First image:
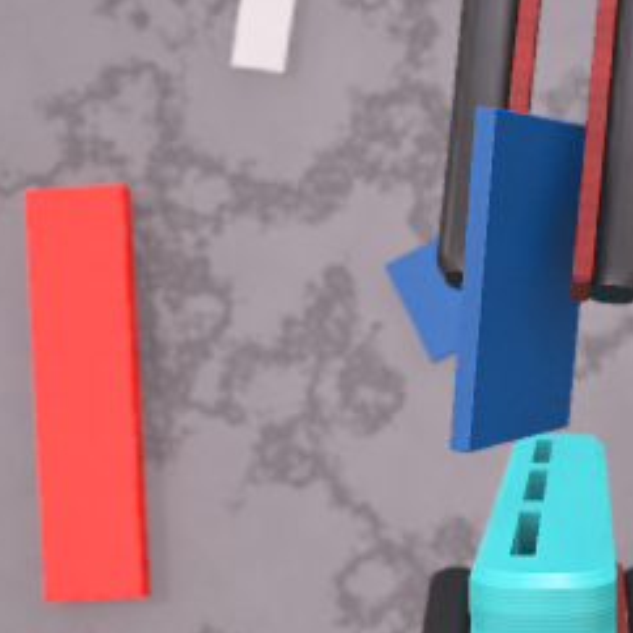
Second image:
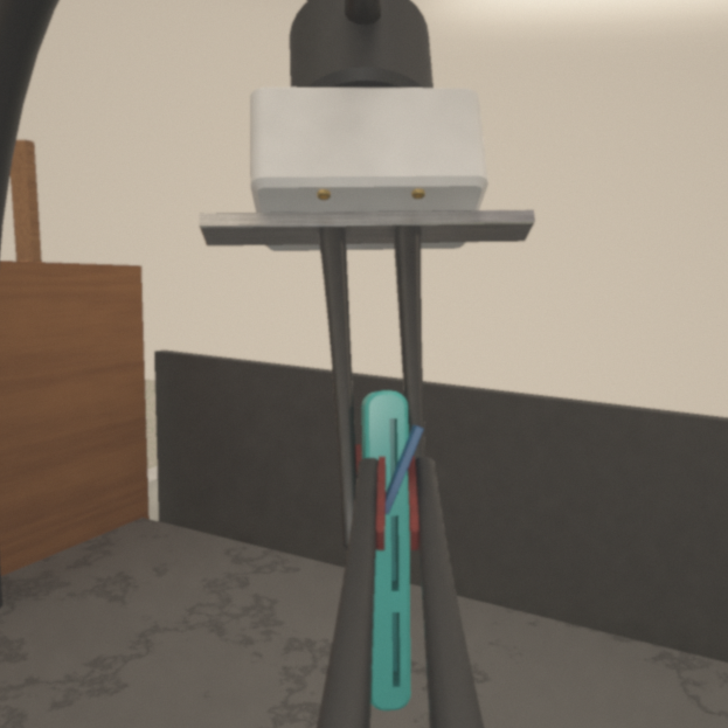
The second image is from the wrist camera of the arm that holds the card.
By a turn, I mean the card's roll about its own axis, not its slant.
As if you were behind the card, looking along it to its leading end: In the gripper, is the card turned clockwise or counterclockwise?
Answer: clockwise
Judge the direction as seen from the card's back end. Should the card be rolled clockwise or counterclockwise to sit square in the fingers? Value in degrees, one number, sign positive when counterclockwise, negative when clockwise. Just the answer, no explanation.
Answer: 23
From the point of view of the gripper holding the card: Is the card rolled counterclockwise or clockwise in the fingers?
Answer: clockwise
